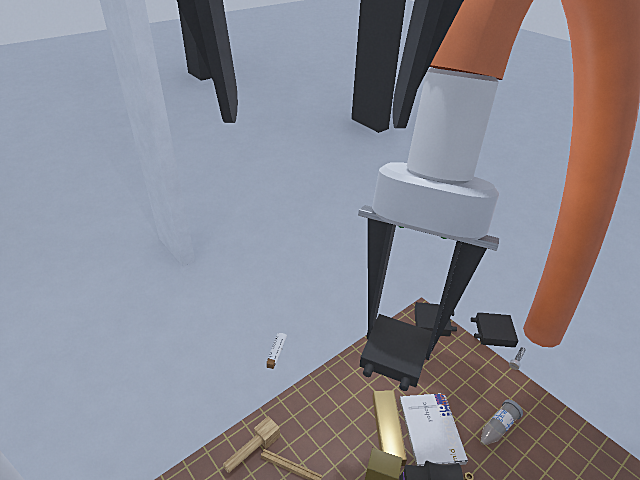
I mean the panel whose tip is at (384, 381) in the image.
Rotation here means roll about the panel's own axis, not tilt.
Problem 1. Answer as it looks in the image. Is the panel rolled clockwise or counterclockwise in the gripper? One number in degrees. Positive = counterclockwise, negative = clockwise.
-1.2
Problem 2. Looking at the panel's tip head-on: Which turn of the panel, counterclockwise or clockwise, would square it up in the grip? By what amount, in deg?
Counterclockwise, 1.2°
